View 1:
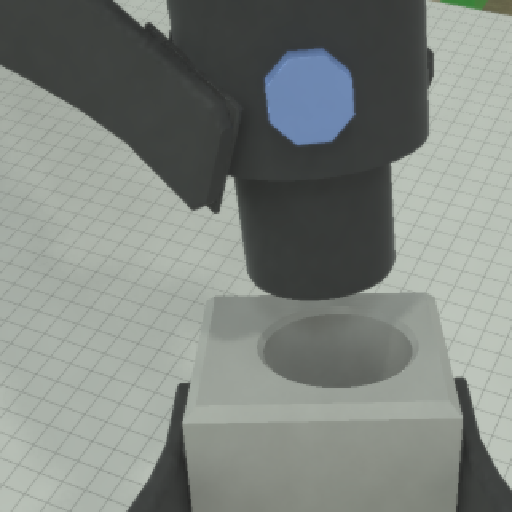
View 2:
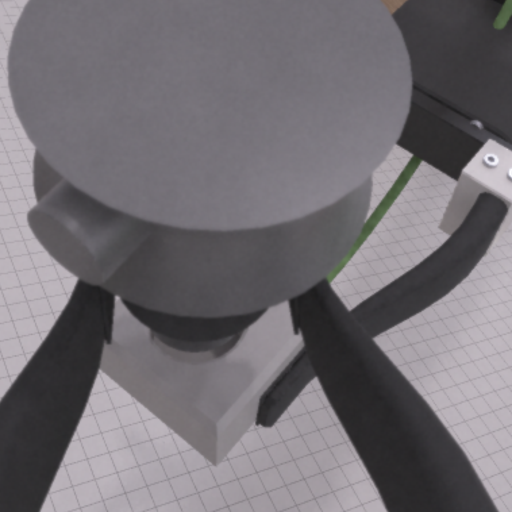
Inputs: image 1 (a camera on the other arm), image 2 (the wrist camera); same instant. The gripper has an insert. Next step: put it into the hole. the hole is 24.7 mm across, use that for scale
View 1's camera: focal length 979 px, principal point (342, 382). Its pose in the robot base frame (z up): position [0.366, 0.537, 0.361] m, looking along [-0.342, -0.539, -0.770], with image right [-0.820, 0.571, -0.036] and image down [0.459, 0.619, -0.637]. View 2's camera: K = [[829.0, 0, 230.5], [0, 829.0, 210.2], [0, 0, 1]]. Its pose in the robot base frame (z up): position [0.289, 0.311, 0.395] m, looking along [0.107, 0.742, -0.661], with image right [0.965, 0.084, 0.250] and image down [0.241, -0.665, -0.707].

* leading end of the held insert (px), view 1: (321, 267)
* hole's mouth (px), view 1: (337, 344)
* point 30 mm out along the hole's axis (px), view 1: (336, 169)
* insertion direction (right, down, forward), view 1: [0.00, 0.84, 0.54]
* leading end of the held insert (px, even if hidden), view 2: (194, 305)
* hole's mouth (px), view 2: (196, 314)
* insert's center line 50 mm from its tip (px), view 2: (203, 187)
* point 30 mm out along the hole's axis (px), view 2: (194, 250)
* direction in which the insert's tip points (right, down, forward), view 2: [-0.07, 0.52, 0.85]
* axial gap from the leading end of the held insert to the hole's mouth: 12.3 mm
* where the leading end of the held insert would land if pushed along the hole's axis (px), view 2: (194, 329)
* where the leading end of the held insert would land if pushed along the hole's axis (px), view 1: (322, 334)
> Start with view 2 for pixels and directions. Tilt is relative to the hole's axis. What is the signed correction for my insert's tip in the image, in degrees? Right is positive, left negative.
2.5°
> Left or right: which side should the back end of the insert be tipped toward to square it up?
Left
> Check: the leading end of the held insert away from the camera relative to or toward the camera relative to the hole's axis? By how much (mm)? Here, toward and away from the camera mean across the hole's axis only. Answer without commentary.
toward, 4.1 mm
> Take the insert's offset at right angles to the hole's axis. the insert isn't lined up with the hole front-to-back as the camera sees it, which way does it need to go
back, away from the camera
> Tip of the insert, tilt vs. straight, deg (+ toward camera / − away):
-2.9°
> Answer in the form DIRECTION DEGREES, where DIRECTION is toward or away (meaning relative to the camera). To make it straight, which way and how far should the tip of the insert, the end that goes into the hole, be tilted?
toward 2.9
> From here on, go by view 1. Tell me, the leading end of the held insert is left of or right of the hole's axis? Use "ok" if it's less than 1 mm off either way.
left
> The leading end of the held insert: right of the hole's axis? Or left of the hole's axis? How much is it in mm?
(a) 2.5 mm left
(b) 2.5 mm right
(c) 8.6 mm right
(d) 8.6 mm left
a
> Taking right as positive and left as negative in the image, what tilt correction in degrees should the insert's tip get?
-3.8°
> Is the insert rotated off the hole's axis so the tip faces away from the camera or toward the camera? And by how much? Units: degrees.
toward, 0.4°
